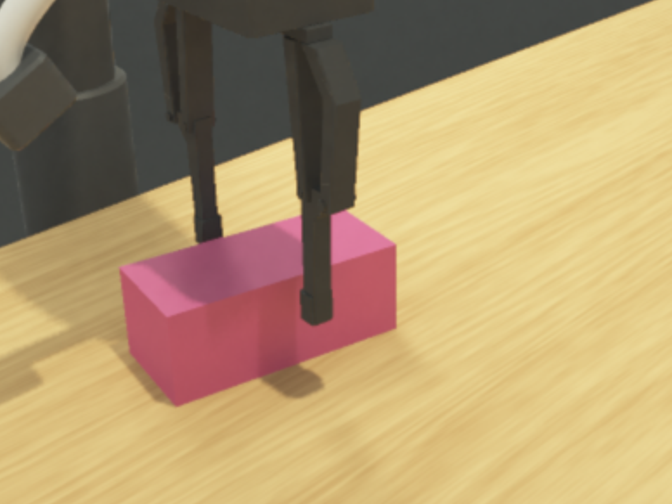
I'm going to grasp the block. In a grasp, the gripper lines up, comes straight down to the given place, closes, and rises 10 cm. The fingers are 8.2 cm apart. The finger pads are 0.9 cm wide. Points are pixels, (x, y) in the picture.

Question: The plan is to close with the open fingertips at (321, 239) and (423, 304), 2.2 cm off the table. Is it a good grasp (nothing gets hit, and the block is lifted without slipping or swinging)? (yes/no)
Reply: yes
